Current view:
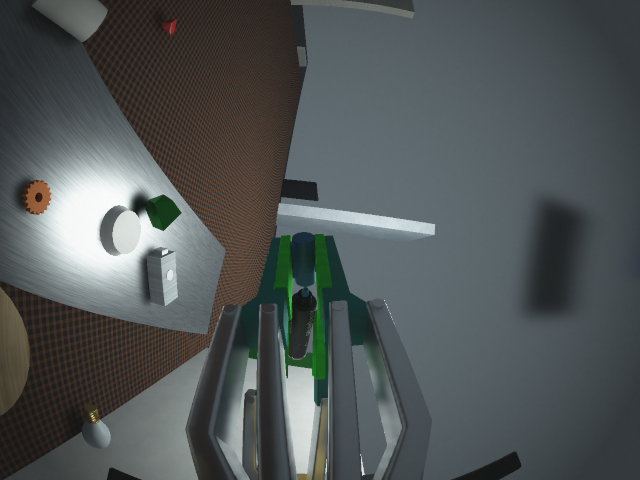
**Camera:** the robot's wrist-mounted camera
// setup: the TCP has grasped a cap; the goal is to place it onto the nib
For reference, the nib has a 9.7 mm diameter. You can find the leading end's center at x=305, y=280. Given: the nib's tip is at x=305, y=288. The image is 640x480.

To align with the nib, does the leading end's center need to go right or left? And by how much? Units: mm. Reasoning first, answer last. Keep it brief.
Leading end at x=305, y=280, nib at x=305, y=288
Gap along the axis ≈ 1.3 mm
Pushed straight on, it lands at x=305, y=282
Its miss has a component of 1.4 px left
Scale that way ≈ 1.68 px/mm
Offset = 1.4 / 1.68 = 0.8 mm
Final answer: Right, 0.8 mm
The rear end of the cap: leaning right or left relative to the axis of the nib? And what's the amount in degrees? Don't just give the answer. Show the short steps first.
Leading end at x=305, y=280
20 mm back along its center line: x=304, y=252
If it were straight, that would be at x=308, y=256
The difference has a component of 5.5 px left
At about 1.82 px/mm, that's 5.5 / 1.82 = 3.0 mm
Its rear end leans asin(3.0 / 20) = 9° that way, so its leading end points right
Final answer: Left, 9 degrees
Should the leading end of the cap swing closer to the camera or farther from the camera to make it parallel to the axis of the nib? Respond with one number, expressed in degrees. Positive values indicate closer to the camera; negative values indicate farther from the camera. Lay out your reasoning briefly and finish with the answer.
Leading end at x=305, y=280
20 mm back along its center line: x=304, y=252
If it were straight, that would be at x=308, y=256
The difference has a component of 3.3 px farther from the camera
At about 1.21 px/mm, that's 3.3 / 1.21 = 2.7 mm
Its rear end leans asin(2.7 / 20) = 8° that way, so its leading end points closer to the camera
Final answer: -8
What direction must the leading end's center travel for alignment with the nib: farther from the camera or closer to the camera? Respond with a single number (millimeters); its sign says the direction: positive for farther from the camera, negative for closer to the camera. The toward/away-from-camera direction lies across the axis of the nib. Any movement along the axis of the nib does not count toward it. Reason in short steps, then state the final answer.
Leading end at x=305, y=280, nib at x=305, y=288
Gap along the axis ≈ 1.3 mm
Pushed straight on, it lands at x=305, y=282
Its miss has a component of 6.7 px farther from the camera
Scale that way ≈ 1.26 px/mm
Offset = 6.7 / 1.26 = 5.3 mm
Final answer: -5.3
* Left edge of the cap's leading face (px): x=295, y=280
